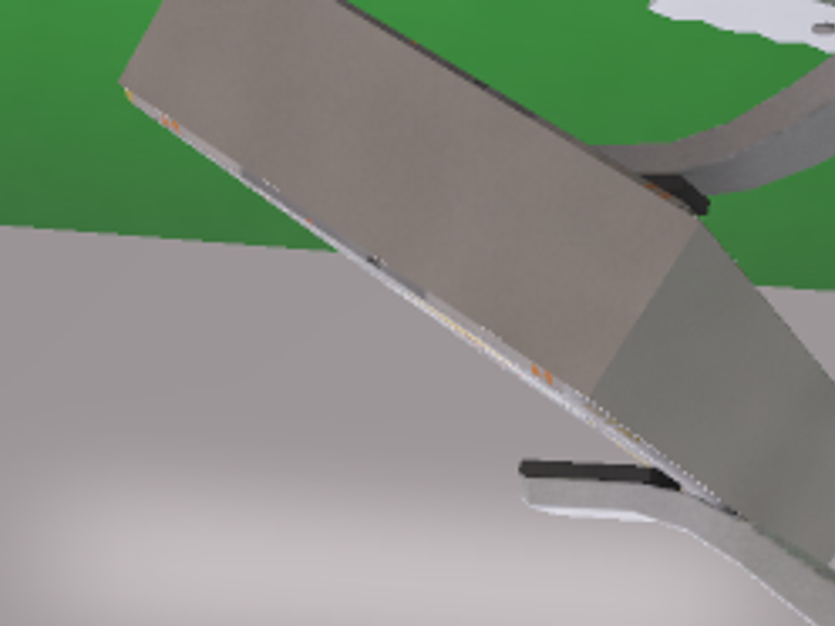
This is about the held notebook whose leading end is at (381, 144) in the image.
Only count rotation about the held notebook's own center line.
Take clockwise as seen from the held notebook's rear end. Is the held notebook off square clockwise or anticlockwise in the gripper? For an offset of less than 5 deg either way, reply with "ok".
Anticlockwise

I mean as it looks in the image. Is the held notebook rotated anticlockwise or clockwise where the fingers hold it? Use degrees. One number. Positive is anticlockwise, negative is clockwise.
-28

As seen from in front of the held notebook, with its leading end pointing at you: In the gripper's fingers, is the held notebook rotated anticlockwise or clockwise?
Clockwise

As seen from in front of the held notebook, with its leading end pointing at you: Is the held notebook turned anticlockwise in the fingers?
No
